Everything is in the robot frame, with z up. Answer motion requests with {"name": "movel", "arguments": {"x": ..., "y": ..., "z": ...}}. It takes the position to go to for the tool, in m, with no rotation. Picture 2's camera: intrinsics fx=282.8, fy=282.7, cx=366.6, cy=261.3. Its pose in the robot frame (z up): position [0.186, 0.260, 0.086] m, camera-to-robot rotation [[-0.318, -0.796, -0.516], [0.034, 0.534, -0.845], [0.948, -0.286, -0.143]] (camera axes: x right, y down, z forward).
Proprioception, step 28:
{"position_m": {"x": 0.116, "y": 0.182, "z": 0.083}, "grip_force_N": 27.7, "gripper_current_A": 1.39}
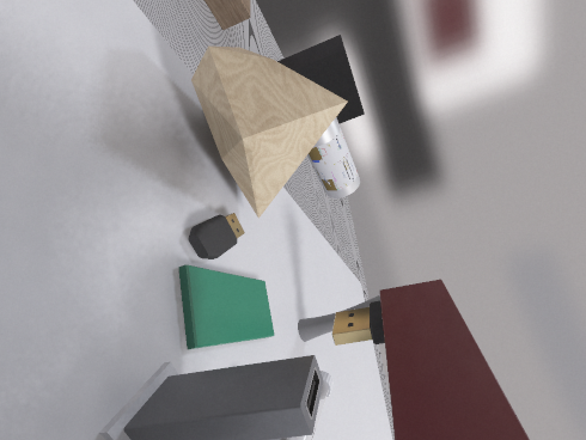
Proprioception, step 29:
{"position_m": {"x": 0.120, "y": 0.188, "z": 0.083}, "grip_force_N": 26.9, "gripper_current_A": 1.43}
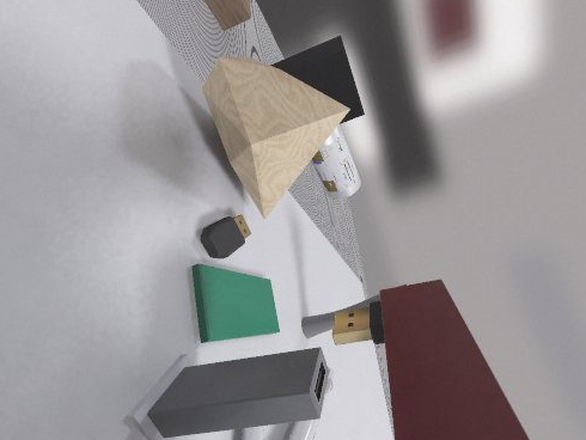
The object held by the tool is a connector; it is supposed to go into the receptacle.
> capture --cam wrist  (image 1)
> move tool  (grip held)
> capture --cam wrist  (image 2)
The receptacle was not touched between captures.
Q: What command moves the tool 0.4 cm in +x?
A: {"name": "movel", "arguments": {"x": 0.124, "y": 0.188, "z": 0.083}}

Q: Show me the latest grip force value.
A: 26.9 N
